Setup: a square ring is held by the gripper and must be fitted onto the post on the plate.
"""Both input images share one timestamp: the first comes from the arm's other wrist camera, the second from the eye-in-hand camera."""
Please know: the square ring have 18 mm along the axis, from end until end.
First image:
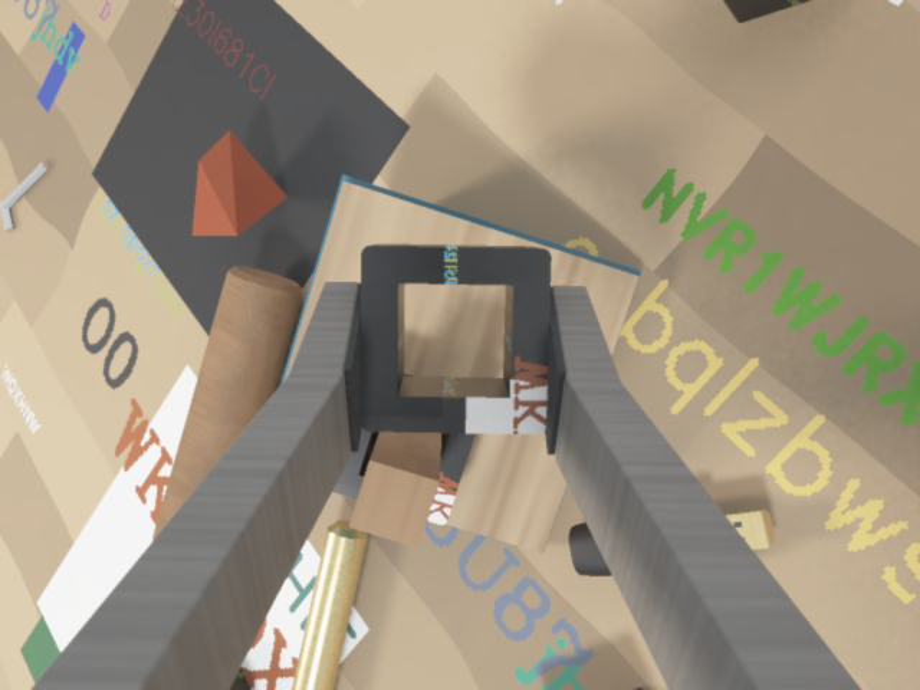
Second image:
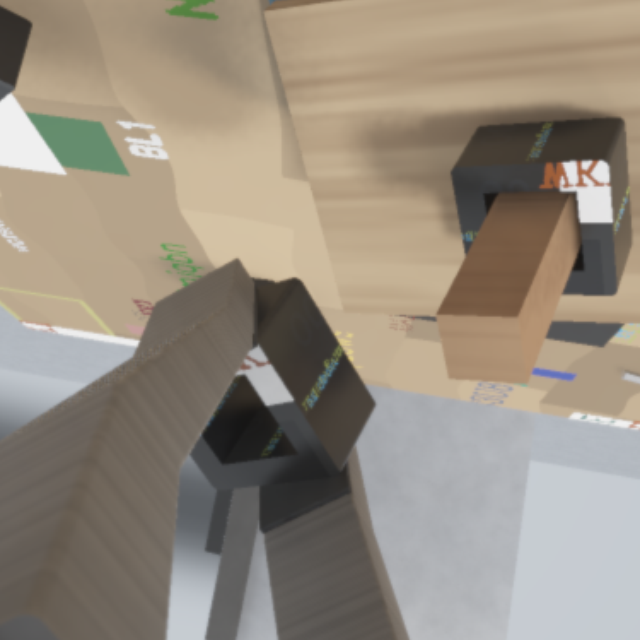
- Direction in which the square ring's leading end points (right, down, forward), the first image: [-0.01, -0.14, 0.99]
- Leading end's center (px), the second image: [276, 357]
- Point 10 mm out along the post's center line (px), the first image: [389, 523]
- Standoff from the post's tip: 6.1 mm
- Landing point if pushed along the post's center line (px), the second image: [289, 337]
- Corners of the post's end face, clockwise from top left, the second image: [435, 314], [517, 317], [527, 384], [448, 378]
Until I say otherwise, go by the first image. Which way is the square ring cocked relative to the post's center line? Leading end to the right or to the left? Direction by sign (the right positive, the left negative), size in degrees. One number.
0
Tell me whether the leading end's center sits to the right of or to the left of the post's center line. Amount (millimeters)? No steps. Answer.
11.5 mm right
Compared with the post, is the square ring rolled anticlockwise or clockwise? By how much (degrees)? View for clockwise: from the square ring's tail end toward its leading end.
17 deg anticlockwise
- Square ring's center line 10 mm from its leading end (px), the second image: [252, 392]
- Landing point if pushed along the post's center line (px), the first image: [454, 324]
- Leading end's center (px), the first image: [454, 327]
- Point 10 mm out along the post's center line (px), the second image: [464, 387]
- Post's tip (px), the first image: [393, 504]
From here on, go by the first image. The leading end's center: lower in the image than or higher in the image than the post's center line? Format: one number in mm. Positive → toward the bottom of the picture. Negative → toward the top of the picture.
-34.4
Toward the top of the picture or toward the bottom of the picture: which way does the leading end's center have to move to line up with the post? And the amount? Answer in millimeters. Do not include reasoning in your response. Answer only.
34.4 mm down
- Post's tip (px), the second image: [481, 349]
